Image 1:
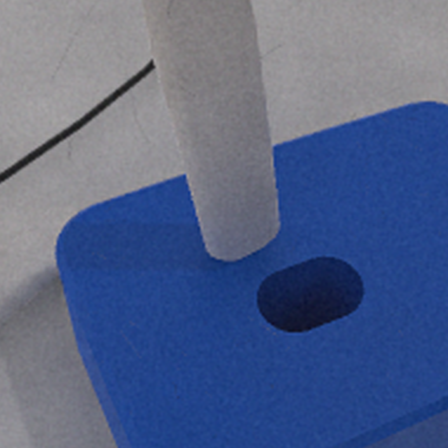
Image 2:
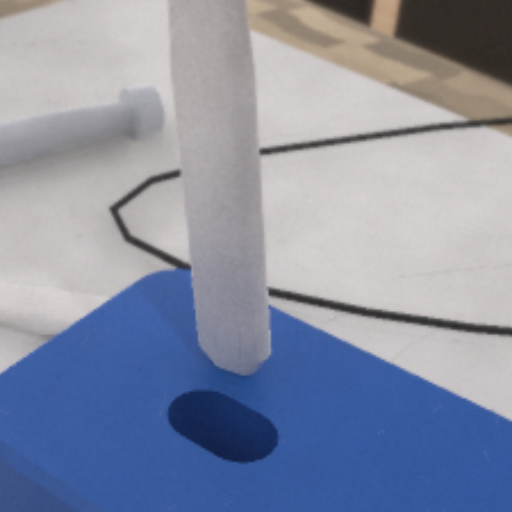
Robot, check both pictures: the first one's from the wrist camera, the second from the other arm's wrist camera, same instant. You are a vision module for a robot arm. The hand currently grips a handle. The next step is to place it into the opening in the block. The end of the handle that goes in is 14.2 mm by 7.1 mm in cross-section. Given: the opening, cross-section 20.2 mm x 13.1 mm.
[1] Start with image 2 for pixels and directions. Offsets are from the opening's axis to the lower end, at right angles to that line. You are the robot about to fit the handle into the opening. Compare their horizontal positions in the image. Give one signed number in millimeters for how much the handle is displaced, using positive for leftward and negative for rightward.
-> -1.4 mm

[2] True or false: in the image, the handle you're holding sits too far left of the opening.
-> False

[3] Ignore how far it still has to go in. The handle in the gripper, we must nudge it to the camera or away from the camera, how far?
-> To the camera, 15.0 mm.

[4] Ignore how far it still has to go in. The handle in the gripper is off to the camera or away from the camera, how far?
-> Away from the camera, 15.0 mm.

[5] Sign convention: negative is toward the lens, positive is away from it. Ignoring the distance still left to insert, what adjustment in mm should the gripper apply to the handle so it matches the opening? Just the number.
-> -15.0

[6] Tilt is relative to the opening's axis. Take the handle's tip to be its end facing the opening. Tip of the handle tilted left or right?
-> Right

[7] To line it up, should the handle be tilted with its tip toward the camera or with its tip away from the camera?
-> Tilt it 5° with its tip away from the camera.

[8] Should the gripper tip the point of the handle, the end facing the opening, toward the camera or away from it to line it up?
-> Away from it

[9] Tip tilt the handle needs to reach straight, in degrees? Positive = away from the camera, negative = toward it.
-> +5°
